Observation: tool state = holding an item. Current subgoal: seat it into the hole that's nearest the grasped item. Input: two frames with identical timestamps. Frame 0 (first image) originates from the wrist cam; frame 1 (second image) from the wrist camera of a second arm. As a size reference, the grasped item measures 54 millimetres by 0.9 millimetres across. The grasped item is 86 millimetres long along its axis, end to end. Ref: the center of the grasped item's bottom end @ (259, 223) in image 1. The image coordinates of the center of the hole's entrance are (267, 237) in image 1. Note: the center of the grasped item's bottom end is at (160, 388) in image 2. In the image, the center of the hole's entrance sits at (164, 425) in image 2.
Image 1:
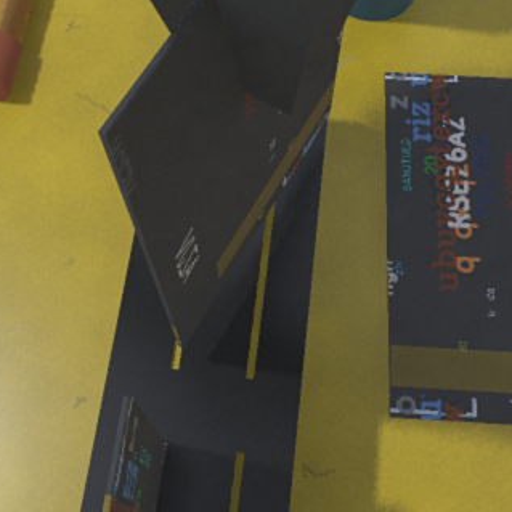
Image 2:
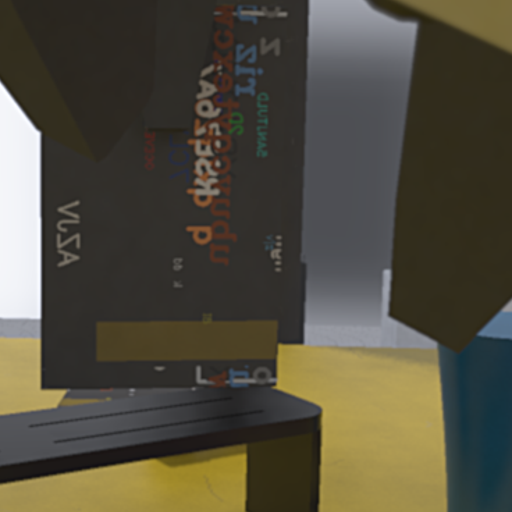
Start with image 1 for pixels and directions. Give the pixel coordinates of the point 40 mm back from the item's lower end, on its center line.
(259, 128)
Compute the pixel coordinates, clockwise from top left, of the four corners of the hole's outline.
(278, 118), (285, 119), (254, 373), (246, 372)
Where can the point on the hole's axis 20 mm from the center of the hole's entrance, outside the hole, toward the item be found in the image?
(269, 200)
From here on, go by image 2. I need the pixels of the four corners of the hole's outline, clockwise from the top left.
(57, 440), (258, 410), (261, 412), (59, 442)
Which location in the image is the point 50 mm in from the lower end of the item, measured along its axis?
(163, 168)
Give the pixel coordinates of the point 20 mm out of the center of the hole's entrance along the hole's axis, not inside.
(165, 339)
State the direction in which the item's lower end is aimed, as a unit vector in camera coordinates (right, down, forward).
[-0.02, 0.99, 0.15]
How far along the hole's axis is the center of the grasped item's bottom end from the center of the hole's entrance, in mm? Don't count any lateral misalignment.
8.5 mm
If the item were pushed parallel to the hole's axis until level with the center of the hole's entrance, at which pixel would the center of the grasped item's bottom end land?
(160, 424)
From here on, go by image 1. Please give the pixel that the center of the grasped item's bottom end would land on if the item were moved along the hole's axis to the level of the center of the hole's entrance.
(258, 237)
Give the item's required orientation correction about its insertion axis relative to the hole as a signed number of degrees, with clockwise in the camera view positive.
-24°
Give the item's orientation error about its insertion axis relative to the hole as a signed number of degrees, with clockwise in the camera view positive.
24°
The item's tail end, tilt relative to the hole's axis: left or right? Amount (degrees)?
Left, 1°
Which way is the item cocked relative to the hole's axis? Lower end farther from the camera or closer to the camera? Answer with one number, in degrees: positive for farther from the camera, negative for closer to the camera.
0
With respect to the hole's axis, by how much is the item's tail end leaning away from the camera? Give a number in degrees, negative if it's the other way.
0
